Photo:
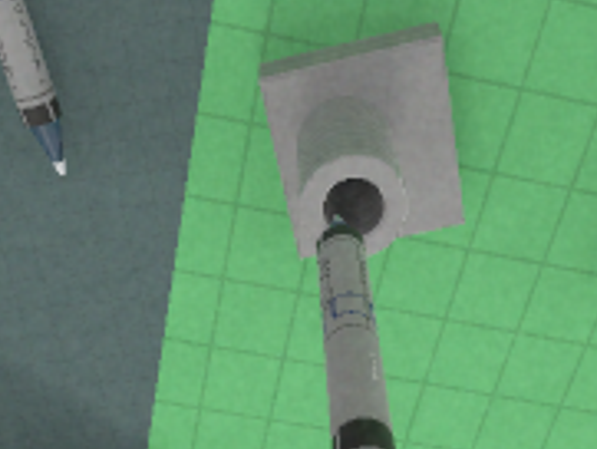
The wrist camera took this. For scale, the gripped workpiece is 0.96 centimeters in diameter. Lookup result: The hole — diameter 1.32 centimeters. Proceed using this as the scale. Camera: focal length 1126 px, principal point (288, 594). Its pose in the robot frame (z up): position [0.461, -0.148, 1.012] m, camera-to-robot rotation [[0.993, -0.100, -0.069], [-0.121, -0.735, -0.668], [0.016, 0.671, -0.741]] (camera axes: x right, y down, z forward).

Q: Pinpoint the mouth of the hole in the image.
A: (353, 209)

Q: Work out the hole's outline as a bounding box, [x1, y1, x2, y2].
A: [323, 179, 384, 238]

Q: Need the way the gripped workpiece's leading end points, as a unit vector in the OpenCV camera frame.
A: [-0.02, -0.67, 0.74]

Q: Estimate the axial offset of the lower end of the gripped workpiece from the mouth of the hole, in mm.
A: 11.0 mm

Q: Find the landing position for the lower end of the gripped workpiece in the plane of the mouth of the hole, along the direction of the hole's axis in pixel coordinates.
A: (334, 196)

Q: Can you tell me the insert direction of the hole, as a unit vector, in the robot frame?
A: [0.00, 0.00, -1.00]

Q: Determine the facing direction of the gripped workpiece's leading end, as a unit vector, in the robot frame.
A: [0.00, 0.00, -1.00]

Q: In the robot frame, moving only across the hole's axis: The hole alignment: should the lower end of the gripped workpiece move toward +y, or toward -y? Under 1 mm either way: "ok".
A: -y

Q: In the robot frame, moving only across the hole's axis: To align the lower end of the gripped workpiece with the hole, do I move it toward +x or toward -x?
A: +x

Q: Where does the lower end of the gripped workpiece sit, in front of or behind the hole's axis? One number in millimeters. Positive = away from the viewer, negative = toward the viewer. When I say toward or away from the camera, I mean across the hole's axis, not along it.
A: -3.5

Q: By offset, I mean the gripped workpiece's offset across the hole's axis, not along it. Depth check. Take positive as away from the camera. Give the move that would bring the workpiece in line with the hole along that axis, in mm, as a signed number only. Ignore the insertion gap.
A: +3.5
